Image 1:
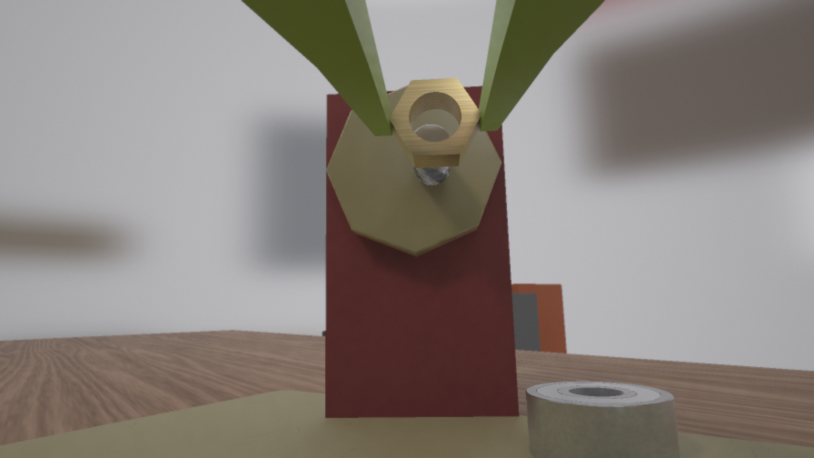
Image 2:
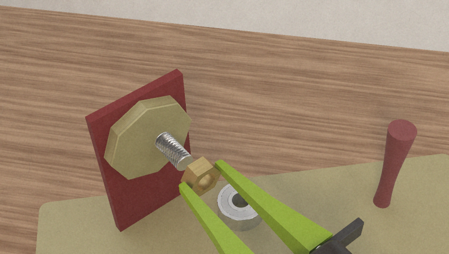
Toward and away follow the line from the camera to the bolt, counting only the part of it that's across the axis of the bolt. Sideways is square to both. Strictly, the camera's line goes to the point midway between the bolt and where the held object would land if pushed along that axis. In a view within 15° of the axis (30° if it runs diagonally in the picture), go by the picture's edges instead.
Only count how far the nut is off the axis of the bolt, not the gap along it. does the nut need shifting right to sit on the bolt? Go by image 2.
no
